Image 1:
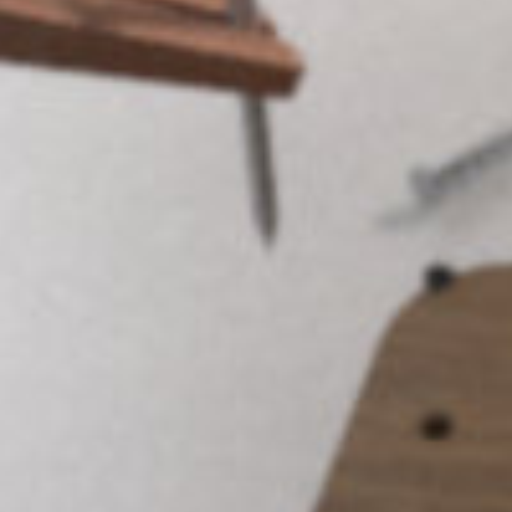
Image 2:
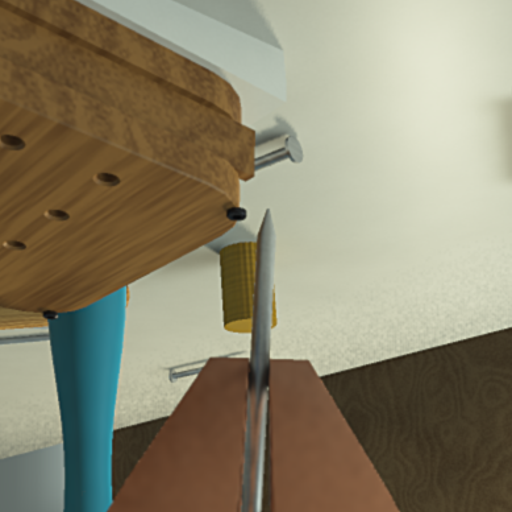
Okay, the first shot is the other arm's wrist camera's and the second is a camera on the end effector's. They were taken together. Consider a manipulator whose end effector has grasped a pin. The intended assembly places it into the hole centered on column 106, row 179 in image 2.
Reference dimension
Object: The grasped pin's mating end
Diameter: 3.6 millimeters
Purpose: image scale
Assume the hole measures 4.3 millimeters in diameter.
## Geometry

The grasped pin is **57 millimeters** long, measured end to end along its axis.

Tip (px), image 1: [269, 251]
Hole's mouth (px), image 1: [435, 426]
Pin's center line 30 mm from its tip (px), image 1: [248, 54]
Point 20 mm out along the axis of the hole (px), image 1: [411, 310]
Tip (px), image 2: [268, 209]
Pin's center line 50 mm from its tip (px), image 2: [252, 479]
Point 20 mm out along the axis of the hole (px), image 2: [98, 270]
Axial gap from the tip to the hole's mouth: 10.4 mm
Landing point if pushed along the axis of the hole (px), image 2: [268, 161]
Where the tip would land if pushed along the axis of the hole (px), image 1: [285, 309]
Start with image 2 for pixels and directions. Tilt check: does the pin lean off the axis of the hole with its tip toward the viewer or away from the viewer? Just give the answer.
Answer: Toward
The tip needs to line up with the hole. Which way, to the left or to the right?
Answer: Left
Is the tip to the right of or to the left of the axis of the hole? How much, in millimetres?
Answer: Right, 31.9 mm
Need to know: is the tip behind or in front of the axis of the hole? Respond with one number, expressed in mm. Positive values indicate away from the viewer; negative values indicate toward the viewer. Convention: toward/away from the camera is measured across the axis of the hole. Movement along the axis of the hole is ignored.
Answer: -11.0
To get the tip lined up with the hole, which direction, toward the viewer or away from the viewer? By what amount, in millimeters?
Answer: Away, 11.0 mm
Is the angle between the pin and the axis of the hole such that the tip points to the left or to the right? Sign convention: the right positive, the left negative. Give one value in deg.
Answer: +2
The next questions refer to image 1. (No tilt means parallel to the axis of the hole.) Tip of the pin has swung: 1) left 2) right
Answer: 1
